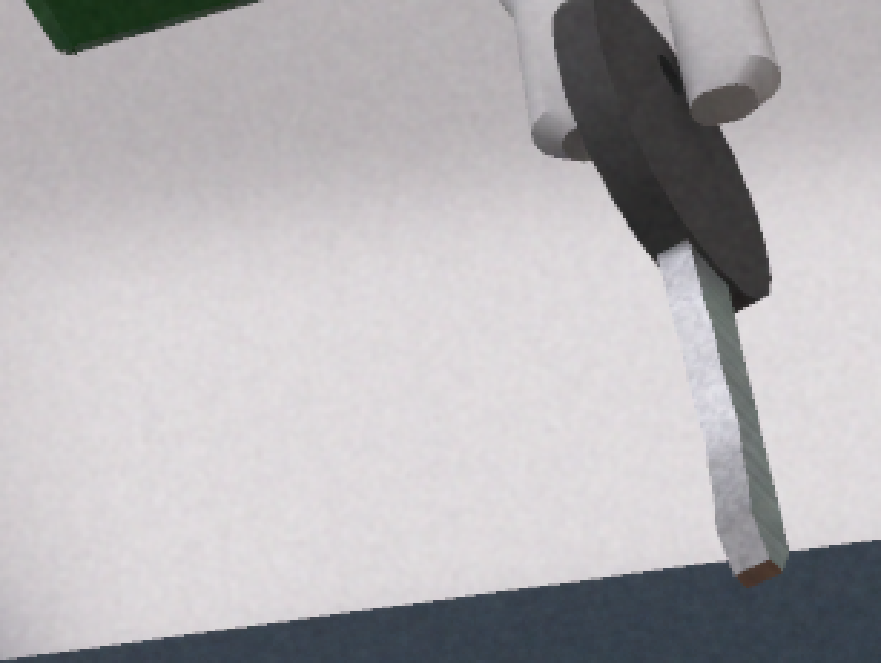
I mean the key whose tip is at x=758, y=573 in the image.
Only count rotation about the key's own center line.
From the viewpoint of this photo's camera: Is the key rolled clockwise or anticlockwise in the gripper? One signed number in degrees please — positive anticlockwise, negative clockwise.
16
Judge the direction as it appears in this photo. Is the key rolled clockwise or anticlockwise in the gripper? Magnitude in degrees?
Anticlockwise, 16°
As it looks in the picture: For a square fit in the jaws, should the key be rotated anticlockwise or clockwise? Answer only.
Clockwise
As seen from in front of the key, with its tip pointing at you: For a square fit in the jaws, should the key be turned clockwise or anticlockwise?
Clockwise
